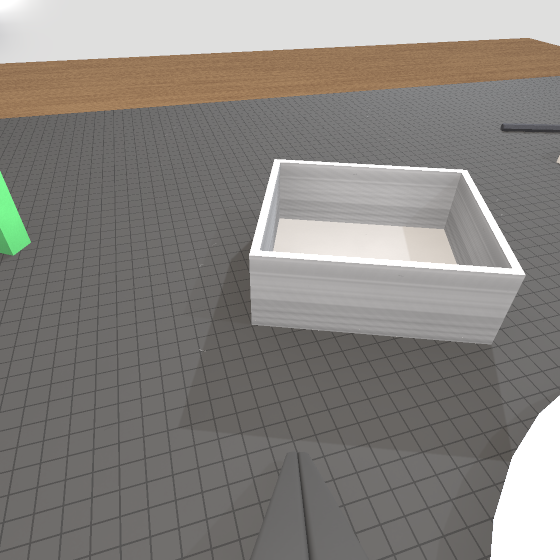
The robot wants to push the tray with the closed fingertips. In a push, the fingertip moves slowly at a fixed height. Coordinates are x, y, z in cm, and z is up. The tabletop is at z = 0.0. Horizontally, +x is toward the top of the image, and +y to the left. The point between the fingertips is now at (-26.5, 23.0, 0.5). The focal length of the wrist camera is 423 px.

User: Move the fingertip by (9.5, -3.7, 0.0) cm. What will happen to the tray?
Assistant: It slides along with almost no turn.
